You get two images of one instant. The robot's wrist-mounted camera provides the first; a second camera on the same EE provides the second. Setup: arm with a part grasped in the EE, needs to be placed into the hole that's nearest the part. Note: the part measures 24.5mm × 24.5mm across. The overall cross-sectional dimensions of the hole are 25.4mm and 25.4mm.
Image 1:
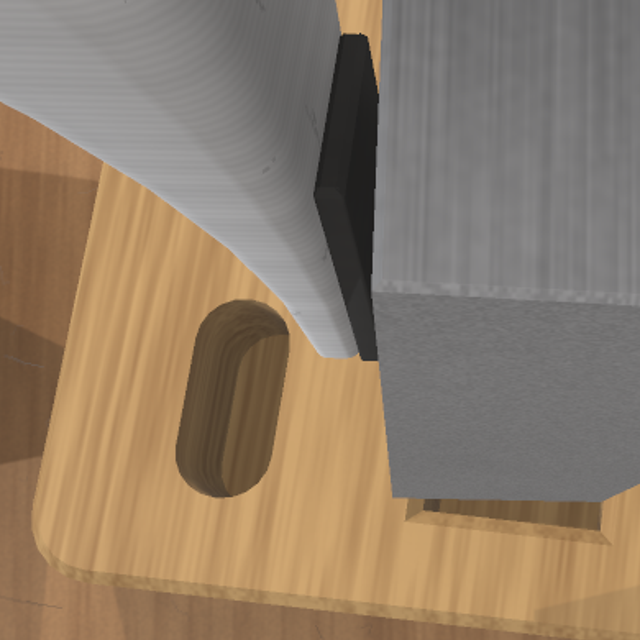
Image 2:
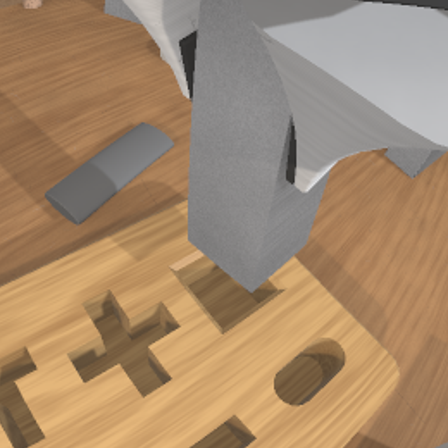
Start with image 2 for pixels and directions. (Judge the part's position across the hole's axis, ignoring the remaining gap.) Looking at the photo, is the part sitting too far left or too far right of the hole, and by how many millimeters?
Too far right, 1.6 mm
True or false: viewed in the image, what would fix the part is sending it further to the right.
False
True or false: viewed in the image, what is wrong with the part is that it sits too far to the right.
True
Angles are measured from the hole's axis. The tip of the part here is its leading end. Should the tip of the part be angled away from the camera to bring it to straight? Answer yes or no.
yes
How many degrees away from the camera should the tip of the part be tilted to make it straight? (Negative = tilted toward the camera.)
4°
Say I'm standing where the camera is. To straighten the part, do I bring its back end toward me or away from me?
Toward
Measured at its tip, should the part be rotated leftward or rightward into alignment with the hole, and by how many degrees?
Leftward, 7°
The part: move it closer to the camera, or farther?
Farther
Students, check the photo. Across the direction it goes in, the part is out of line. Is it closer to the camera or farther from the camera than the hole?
Closer
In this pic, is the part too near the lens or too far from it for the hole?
Too near
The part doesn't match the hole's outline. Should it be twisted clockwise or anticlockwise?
clockwise
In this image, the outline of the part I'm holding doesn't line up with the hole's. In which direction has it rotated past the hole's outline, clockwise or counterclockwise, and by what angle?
Counterclockwise, 6°.
